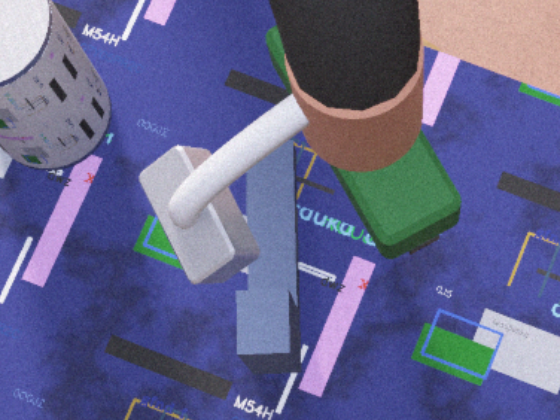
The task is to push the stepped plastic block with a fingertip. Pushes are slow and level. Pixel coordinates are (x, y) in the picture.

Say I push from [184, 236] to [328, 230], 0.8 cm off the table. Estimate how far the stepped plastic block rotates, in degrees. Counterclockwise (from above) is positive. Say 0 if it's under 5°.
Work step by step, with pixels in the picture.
In the picture, it goes mostly right.
The center of mass is at [271, 285]. Projected to the push's height, it's at [274, 290].
The push's line passes above the center of mass.
Pushing right, above the center of mass, turns it clockwise.
Answer: -45
